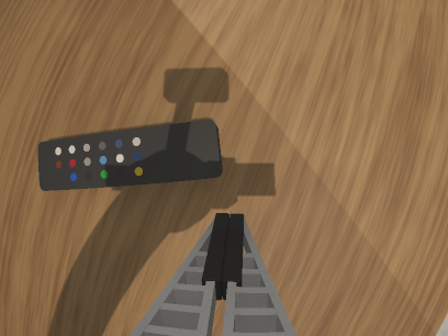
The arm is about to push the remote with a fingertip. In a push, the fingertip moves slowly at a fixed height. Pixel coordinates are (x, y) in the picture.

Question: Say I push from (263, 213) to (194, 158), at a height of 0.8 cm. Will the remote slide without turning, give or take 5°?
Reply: No.
